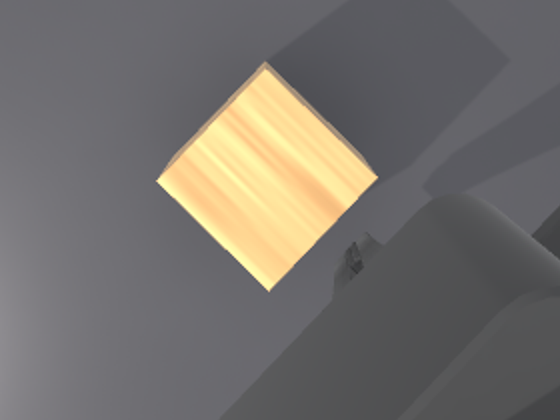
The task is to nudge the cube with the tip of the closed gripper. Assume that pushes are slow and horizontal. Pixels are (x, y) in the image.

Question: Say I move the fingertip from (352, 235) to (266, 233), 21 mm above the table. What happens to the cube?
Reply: It slides, and turns clockwise by about 20° (seen from above).

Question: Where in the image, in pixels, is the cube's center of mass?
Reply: (267, 166)
